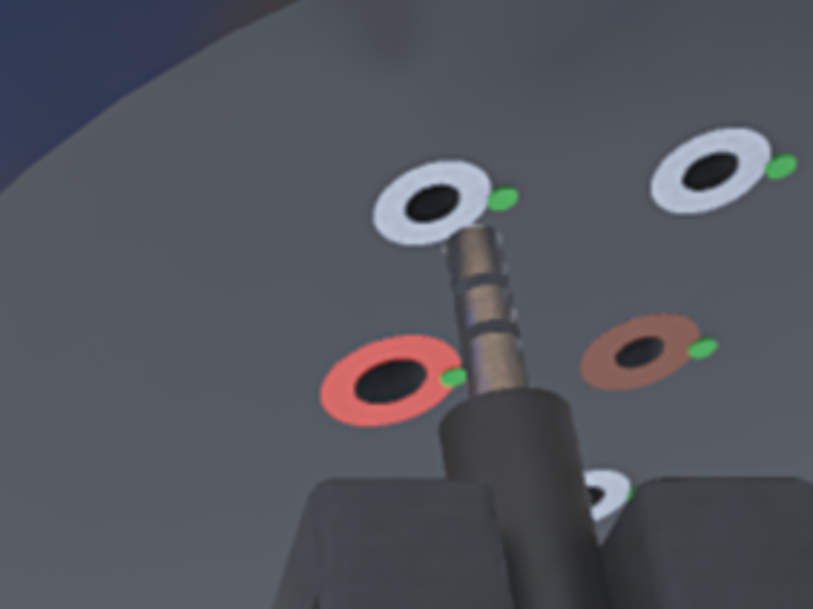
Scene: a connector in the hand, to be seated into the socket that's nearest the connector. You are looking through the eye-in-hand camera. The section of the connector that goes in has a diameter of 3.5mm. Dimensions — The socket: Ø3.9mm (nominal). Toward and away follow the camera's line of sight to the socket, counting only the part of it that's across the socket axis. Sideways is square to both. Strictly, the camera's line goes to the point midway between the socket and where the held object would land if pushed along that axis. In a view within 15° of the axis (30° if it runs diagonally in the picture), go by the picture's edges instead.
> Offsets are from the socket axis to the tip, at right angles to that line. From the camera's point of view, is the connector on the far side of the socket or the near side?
The near side
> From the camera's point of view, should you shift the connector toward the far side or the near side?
The far side
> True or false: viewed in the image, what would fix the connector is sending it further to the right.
False
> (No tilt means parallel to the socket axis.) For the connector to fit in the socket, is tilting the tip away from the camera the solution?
Yes
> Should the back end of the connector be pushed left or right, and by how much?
Right, 8°
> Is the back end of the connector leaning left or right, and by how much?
Left, 8°
